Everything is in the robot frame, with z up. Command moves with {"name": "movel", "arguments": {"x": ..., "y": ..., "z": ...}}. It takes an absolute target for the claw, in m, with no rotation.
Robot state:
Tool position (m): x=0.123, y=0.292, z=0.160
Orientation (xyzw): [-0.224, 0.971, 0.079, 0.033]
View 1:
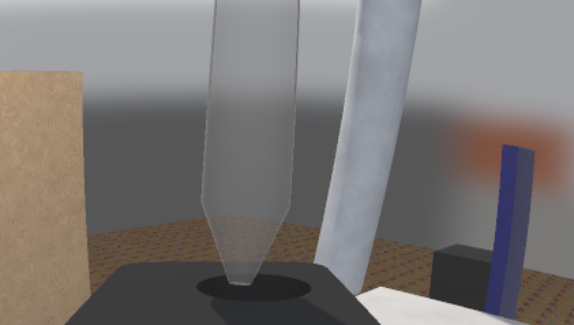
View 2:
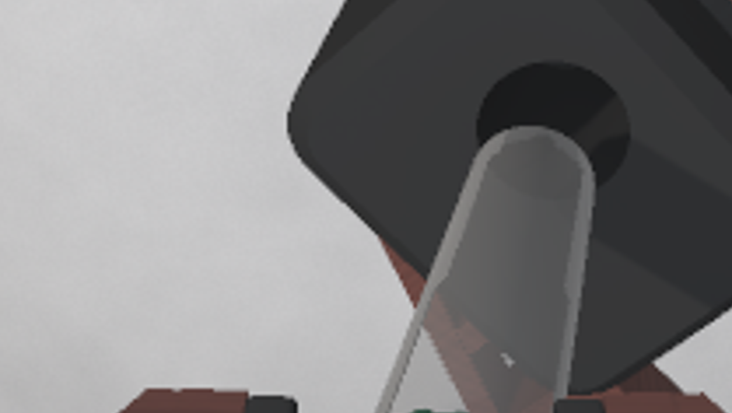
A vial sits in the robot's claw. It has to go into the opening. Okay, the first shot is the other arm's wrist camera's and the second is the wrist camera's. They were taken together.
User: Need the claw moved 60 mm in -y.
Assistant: {"name": "movel", "arguments": {"x": 0.123, "y": 0.232, "z": 0.160}}
